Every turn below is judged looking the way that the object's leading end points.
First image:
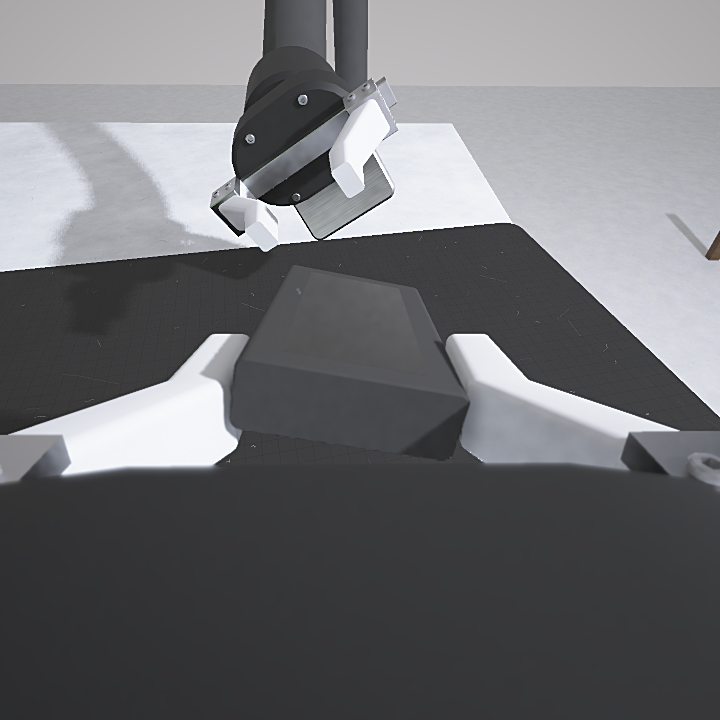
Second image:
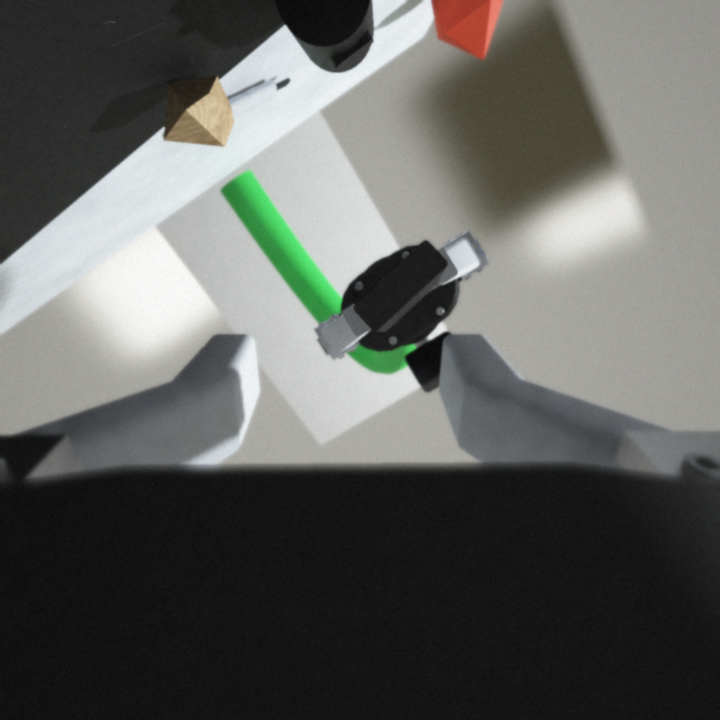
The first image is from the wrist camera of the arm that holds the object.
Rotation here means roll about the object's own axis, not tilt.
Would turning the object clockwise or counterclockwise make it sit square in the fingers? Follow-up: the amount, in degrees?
Counterclockwise, 11 degrees
